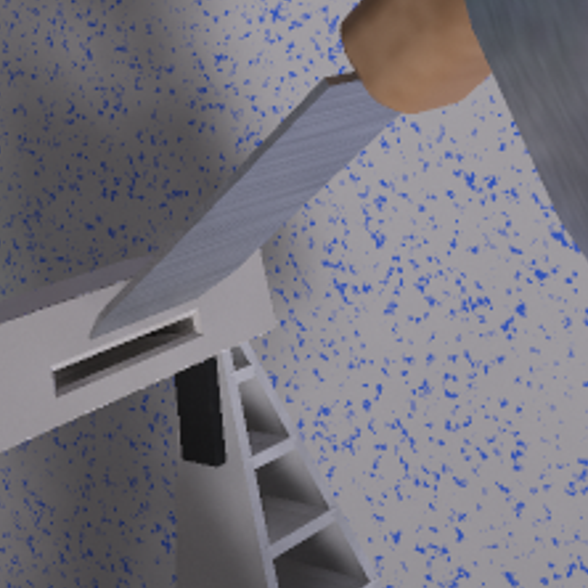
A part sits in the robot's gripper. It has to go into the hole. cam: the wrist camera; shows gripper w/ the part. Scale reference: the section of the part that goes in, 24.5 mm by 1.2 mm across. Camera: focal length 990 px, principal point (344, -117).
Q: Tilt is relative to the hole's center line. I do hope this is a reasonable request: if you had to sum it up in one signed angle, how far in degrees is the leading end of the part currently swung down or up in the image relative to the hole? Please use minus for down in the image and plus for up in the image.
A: -21.5°
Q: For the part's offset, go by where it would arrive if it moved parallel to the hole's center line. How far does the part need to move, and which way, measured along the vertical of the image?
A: 4.4 mm toward the bottom
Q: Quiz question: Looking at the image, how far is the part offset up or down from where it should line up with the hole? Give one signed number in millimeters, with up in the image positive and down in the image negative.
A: +4.4 mm
